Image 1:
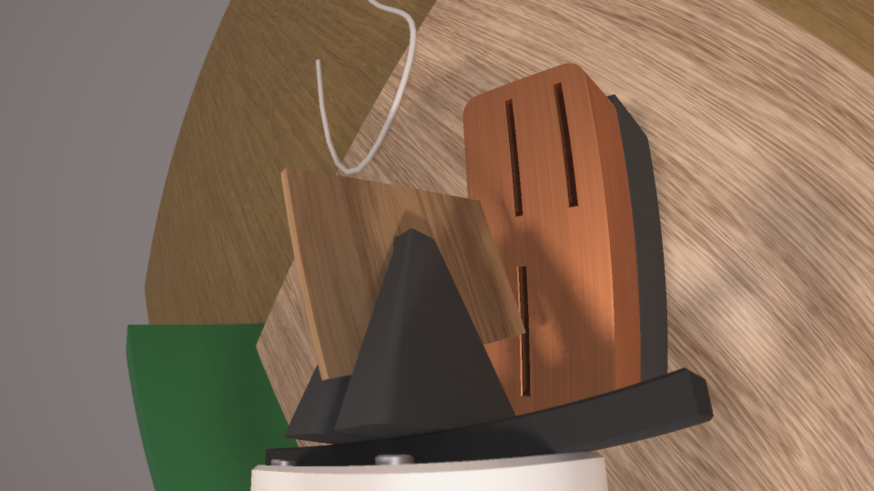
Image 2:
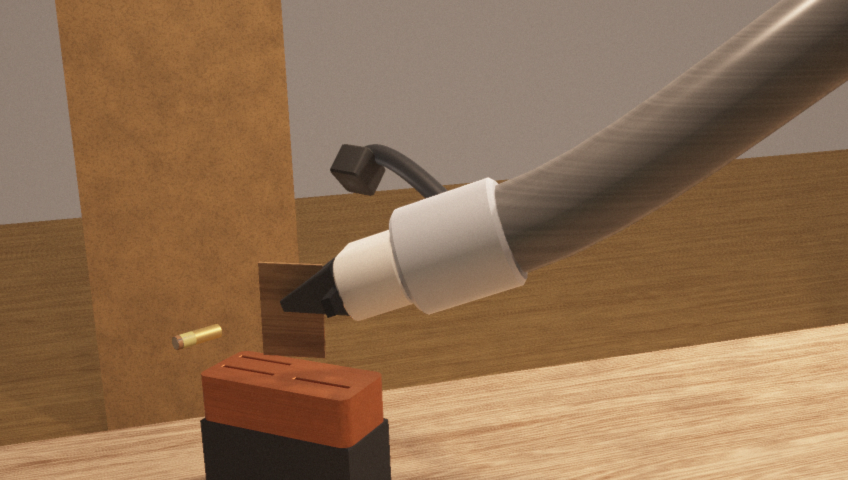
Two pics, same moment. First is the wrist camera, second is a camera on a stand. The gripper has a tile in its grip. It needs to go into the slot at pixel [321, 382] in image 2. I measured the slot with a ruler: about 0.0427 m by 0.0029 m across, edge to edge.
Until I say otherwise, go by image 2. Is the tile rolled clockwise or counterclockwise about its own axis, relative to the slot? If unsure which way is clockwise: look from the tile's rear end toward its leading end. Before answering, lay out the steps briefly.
Across its leading end, its midline runs from [264, 354] to [325, 357]
Matched to the slot, that would run from [268, 350] to [321, 361]
So it's rolled about 18° counterclockwise
Answer: counterclockwise

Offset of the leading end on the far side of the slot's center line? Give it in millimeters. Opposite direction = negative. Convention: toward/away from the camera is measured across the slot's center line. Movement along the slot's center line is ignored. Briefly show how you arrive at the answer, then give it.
Image 2: leading end at [294, 356], slot at [321, 382]
Image 1: leading end at [499, 265], slot at [524, 331]
Let g be the gap along the axis, d the offset away from image 2's camera, and s the offset to the right in image 2
s ≈ -16.3 mm
In image 2 it looks 18.9 mm out along the axis: 0.93 g + 0.38 d + 0.01 s = 18.9
In image 1 it looks 3.3 mm out along the axis: 0.5 g - 0.79 d - 0.37 s = 3.3
Solving: g = 15.2 mm, d = 13.1 mm
Answer: 13.1

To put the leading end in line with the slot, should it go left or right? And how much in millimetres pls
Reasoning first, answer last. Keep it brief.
Leading end at [294, 356], slot at [321, 382]
Gap along the axis ≈ 15.1 mm
Pushed straight in, it lands at [296, 377]
Its miss has a component of 25.0 px left
Scale that way ≈ 1.53 px/mm
Offset = 25.0 / 1.53 = 16.3 mm
Answer: right, 16.3 mm

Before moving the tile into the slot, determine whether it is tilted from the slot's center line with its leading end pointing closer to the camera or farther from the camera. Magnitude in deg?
farther, 2°
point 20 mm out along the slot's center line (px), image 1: [489, 338]
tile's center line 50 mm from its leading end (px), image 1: [361, 266]
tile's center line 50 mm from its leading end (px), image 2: [291, 284]
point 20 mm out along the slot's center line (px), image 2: [319, 354]
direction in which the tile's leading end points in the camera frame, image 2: [0.01, 0.96, 0.28]
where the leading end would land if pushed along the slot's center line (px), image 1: [525, 267]
